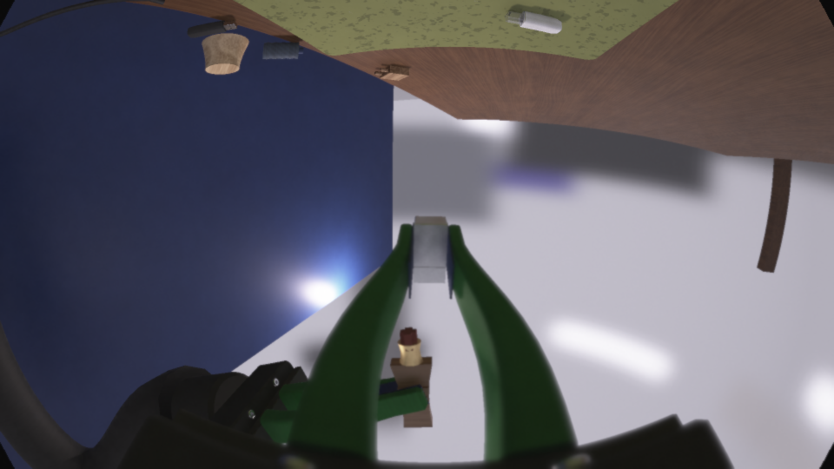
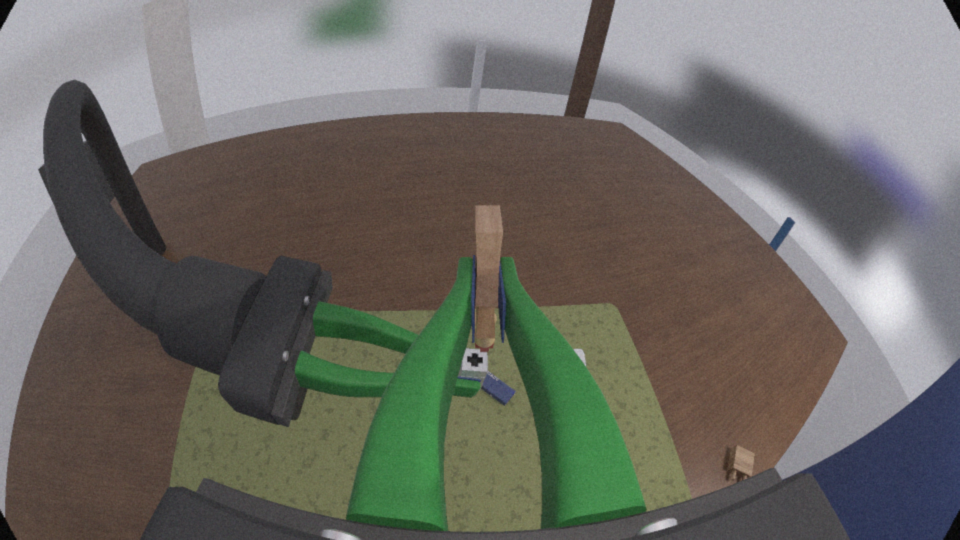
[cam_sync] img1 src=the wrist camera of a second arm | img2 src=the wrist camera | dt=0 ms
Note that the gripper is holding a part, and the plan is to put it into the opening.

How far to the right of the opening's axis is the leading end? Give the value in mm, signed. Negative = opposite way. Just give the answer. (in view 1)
-8.8
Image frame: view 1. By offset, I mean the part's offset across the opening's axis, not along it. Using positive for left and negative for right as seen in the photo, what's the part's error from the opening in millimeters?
+8.8 mm
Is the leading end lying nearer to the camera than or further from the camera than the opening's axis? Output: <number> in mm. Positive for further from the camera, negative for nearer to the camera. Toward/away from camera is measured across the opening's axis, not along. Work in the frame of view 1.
-0.1
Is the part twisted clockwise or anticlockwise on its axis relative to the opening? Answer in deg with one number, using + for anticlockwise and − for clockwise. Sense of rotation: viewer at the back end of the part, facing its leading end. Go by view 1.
0
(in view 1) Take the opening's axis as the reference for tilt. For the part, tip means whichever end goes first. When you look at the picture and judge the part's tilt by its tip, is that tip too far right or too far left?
The tip is too far left.
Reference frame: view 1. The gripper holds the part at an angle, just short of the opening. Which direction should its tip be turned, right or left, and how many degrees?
Right, 5 degrees
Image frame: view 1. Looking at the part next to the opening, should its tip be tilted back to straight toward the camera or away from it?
Its tip should be tilted back toward the camera.
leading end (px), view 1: [408, 330]
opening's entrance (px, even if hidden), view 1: [429, 276]
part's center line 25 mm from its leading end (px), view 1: [412, 374]
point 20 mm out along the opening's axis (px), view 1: [428, 316]
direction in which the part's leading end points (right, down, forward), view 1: [-0.08, -0.99, -0.15]
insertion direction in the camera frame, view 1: [0.01, -0.96, -0.30]
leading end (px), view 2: [484, 345]
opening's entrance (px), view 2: [474, 359]
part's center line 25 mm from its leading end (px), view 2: [485, 303]
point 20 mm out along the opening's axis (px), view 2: [481, 338]
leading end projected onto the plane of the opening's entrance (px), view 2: [474, 375]
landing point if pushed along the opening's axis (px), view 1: [407, 276]
